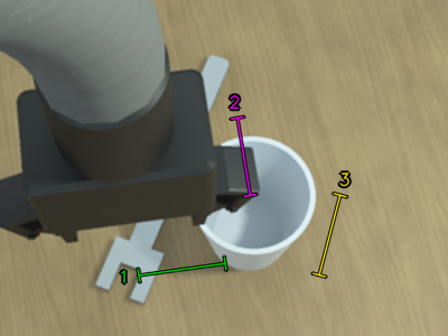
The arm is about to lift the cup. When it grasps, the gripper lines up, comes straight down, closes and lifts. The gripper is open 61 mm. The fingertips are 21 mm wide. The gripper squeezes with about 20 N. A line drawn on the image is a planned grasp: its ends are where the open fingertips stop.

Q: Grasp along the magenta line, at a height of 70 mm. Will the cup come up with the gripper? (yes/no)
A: yes
